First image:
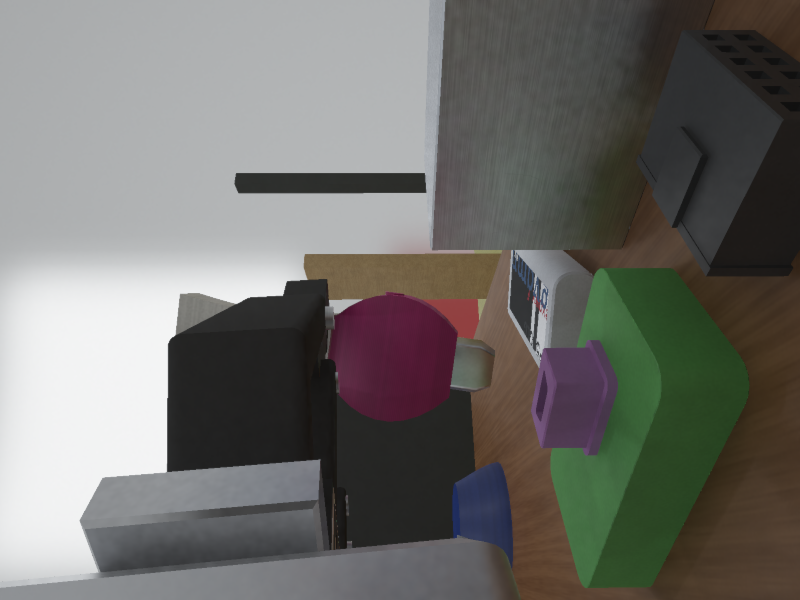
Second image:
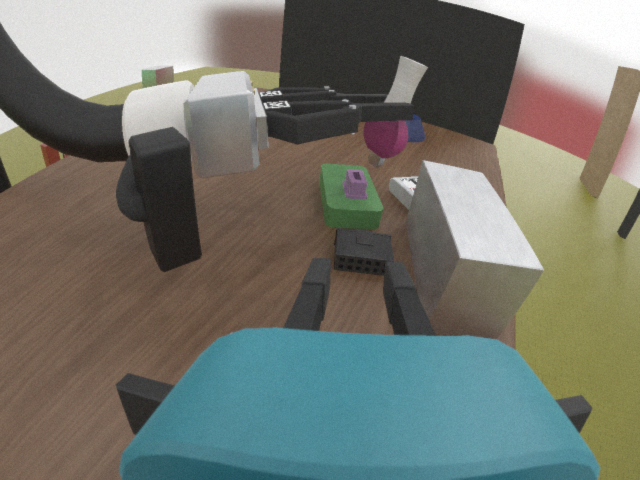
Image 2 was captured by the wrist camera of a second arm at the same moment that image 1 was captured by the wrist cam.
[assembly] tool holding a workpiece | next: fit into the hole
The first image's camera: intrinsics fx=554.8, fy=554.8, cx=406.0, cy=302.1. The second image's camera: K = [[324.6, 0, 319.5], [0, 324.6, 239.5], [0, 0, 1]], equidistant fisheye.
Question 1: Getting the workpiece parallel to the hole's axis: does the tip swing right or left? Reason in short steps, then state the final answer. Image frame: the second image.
Tip at (373, 164)
50 mm back along its center line: (394, 110)
If it were straight, that would be at (383, 106)
The difference has a component of 11.7 px right
At about 1.3 px/mm, that's 11.7 / 1.3 = 9.0 mm
Its tail end leans asin(9.0 / 50) = 10° that way, so its tip points left
So: Right
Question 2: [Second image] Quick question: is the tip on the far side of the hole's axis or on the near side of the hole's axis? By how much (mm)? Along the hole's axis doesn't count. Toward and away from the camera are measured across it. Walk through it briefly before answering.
The second image: tip at (373, 164), hole at (356, 175)
The first image: tip at (492, 369), hole at (541, 398)
Let g be the gap along the axis, d the offset away from the second image's camera, and s the offset to the right in the second image
s ≈ 11.5 mm
In the second image it looks 11.8 mm out along the axis: 0.91 g + 0.42 d - 0.01 s = 11.8
In the first image it looks -8.2 mm across the axis (down is positive): 0.49 d - 0.87 s = -8.2
Solving: g = 11.4 mm, d = 3.7 mm
So: 3.7 mm to the far side
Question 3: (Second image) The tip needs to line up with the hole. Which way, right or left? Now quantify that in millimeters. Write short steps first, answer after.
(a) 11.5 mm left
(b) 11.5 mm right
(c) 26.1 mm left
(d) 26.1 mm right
Tip at (373, 164), hole at (356, 175)
Gap along the axis ≈ 11.3 mm
Pushed straight in, it lands at (370, 176)
Its miss has a component of 13.7 px right
Scale that way ≈ 1.19 px/mm
Offset = 13.7 / 1.19 = 11.5 mm
So: a
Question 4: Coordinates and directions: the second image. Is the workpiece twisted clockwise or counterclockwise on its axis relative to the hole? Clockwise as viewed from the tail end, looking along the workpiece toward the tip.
Counterclockwise
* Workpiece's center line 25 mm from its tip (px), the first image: (405, 356)
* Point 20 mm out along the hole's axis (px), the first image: (466, 399)
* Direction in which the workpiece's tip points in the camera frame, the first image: [0.99, 0.14, -0.10]
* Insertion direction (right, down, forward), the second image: [-0.10, 0.79, 0.61]
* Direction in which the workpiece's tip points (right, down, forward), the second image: [-0.27, 0.74, 0.61]
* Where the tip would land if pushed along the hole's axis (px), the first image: (532, 369)
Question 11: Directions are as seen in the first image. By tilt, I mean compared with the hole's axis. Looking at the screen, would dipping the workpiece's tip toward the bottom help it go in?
No
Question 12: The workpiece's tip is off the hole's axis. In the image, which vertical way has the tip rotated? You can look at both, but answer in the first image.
Down
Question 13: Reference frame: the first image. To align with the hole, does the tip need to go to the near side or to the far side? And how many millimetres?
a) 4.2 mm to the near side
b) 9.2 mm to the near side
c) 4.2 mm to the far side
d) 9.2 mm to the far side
b
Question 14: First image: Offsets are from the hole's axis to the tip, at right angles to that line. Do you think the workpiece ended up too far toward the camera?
No
